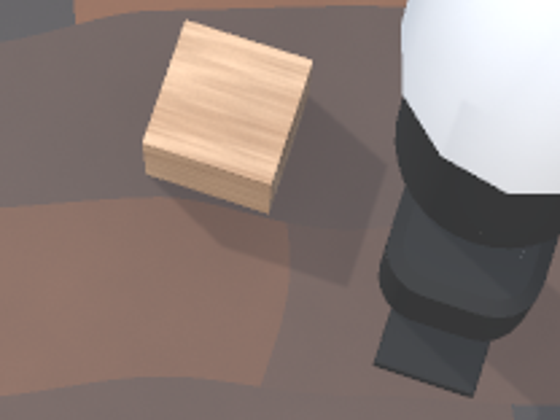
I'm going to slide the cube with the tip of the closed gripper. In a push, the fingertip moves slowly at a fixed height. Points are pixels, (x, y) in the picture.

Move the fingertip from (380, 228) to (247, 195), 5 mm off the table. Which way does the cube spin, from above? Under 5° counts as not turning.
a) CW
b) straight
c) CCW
a
